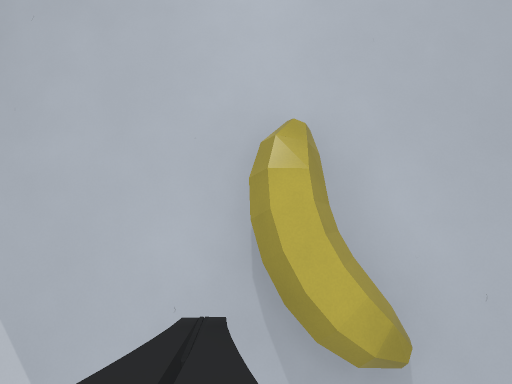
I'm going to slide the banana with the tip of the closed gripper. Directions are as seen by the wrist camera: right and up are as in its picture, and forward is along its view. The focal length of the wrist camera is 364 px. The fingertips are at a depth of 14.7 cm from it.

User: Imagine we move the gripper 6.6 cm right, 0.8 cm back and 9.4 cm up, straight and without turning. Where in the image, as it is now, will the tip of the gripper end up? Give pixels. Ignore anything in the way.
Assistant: (375, 83)

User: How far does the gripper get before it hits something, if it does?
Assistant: About 3.3 cm
